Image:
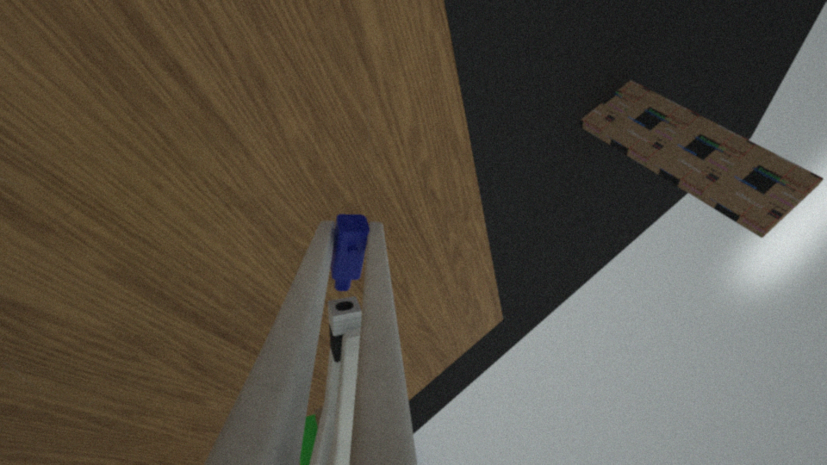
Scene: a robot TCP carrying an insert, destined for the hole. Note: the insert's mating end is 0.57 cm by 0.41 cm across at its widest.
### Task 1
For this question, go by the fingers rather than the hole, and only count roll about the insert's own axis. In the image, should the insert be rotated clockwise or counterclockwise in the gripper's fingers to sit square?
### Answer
clockwise
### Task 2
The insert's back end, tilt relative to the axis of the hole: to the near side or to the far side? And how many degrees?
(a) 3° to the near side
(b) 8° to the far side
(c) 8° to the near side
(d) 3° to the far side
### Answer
c
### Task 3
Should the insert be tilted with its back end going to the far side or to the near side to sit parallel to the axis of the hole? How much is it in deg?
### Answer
8° to the far side
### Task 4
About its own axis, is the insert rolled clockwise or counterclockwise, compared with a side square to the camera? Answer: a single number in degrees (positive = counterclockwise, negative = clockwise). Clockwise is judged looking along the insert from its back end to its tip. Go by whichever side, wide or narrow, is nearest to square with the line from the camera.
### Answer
14
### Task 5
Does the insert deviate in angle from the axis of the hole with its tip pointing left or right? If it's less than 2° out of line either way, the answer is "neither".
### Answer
left
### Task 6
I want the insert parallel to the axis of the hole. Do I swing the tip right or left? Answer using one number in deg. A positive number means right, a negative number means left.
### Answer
8
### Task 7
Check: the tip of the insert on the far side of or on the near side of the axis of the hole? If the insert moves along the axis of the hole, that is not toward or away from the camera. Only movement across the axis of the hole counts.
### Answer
far side
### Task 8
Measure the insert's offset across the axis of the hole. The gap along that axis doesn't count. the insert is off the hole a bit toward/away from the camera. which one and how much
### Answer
away, 3.4 mm
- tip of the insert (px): [342, 287]
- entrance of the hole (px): [344, 305]
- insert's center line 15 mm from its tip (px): [347, 256]
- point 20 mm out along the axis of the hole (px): [343, 259]
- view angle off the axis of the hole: 51°
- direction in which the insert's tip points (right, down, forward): [-0.21, 0.78, 0.59]
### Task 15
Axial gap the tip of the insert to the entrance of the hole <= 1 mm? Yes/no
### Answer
no
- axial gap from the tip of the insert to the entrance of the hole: 5.8 mm
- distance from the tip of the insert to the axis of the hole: 3.5 mm
